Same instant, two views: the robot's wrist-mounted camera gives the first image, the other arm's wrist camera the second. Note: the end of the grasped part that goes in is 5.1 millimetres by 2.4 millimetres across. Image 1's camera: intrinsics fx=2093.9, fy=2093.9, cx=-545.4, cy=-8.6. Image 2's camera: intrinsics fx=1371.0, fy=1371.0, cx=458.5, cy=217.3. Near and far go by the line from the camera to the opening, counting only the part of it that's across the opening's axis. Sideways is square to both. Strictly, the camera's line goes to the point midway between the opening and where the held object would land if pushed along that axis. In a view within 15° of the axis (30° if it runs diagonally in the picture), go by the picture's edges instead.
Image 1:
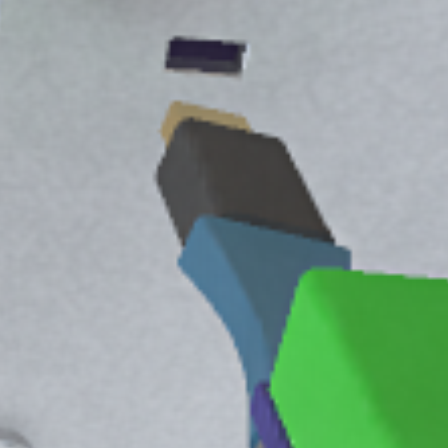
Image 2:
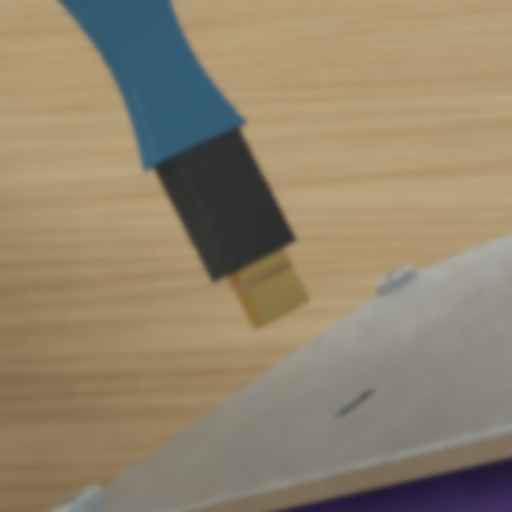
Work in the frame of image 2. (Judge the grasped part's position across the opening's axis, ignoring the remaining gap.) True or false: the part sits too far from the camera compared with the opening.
False
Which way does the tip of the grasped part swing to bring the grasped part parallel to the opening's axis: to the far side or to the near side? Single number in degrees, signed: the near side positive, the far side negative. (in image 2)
-3.1
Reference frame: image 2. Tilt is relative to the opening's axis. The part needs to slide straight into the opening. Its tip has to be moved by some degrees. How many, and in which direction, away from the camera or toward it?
3.1 degrees, away from the camera.
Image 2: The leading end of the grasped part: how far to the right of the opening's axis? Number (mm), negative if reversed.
-1.8
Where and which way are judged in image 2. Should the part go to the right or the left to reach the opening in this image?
The right
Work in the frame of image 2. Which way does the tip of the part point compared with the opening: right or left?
Left
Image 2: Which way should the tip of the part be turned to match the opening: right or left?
Right
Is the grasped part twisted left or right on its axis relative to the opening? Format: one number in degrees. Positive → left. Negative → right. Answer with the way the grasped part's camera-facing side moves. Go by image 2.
11.3
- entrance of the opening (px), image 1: (206, 57)
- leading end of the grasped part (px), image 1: (201, 121)
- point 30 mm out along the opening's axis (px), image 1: (286, 298)
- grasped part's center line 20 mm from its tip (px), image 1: (276, 287)
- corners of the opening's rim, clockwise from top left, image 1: (171, 38), (247, 44), (240, 76), (165, 70)
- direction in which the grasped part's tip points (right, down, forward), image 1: [0.09, -0.44, 0.89]
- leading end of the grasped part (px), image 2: (283, 315)
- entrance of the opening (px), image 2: (354, 401)
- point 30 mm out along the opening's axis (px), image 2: (191, 111)
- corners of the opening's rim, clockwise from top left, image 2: (327, 419), (364, 390), (381, 384), (345, 414)
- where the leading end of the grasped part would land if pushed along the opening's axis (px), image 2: (338, 413)
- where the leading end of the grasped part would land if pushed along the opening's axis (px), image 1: (178, 50)
